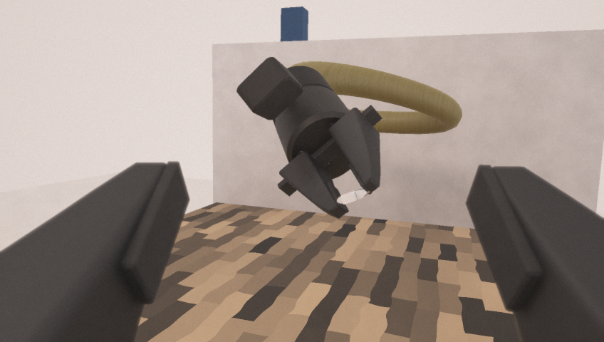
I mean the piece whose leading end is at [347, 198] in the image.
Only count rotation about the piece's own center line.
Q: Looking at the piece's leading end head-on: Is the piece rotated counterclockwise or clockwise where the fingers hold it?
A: clockwise
